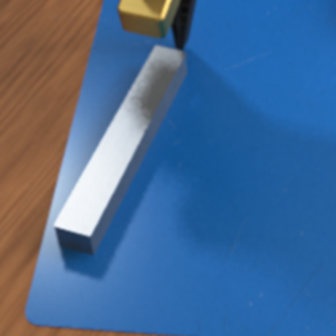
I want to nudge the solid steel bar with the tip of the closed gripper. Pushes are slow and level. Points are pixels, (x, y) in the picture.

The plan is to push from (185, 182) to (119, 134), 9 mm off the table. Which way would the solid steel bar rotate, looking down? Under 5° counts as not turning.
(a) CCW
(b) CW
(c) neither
c
